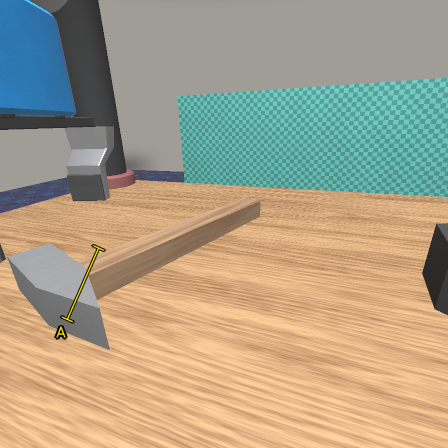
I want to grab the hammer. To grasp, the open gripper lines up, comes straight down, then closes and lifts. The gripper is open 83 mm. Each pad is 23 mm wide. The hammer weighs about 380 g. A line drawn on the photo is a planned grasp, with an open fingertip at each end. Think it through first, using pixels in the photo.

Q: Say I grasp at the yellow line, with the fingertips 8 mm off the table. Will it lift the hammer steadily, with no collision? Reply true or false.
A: Open fingertips: (98, 248) and (67, 319)
Way in: a finger hits the hammer at (55, 294).
Answer: false
